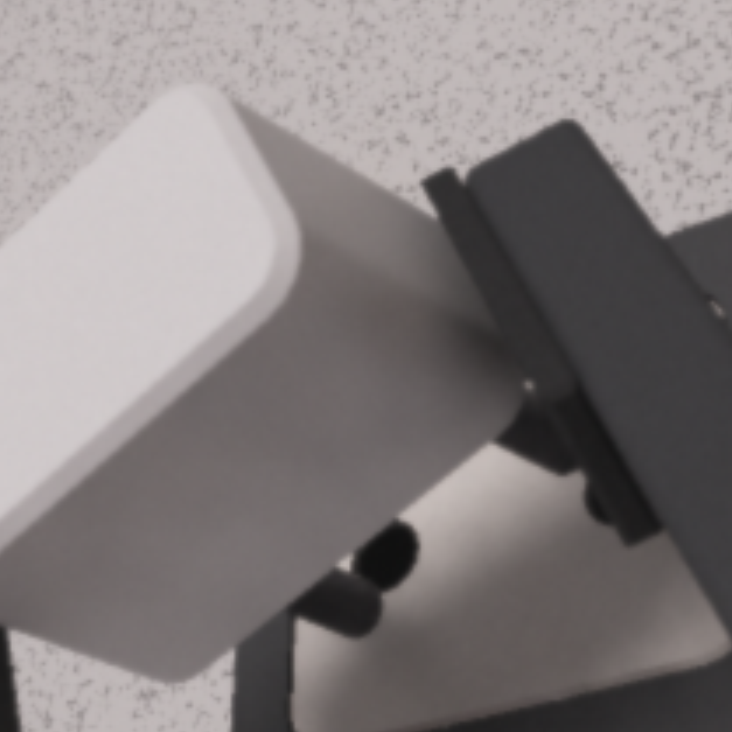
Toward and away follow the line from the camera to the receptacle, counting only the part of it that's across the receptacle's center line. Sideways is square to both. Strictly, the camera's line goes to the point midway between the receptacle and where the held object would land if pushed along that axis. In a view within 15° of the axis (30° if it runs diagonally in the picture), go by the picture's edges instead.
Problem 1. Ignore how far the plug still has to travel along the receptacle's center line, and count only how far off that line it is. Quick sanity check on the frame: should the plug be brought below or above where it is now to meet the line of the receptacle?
Above
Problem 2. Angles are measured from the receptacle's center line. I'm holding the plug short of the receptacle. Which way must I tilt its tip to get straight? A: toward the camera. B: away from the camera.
A
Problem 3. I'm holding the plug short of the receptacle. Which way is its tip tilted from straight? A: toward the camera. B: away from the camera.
B
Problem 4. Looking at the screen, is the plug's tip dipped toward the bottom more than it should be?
No
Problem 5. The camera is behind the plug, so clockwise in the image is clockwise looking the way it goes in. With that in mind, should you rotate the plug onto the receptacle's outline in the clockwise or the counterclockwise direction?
Rotate it in the clockwise direction.
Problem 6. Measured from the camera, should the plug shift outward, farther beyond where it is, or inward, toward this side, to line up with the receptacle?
Outward
